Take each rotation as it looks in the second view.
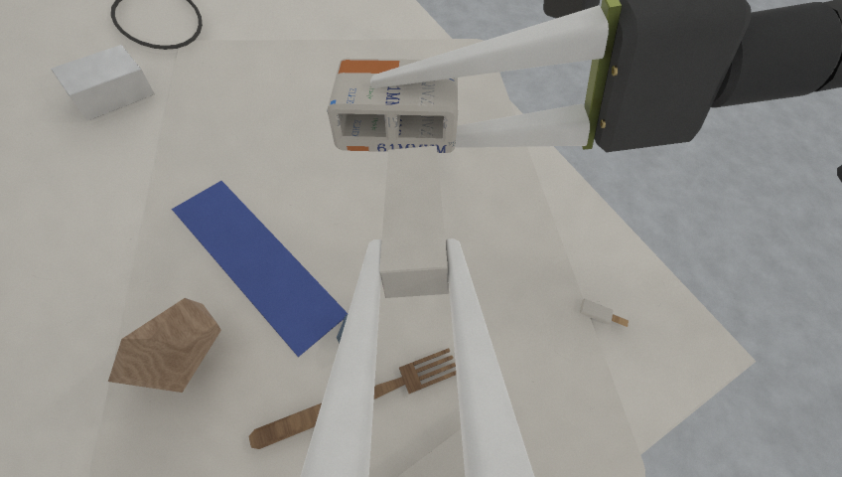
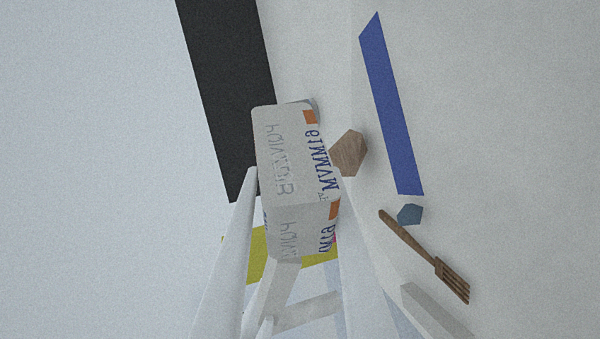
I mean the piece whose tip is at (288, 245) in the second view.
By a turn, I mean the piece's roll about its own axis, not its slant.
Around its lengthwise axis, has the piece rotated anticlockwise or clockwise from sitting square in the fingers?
clockwise
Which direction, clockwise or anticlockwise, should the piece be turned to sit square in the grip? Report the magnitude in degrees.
4.9 degrees anticlockwise
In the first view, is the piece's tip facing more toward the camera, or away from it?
away
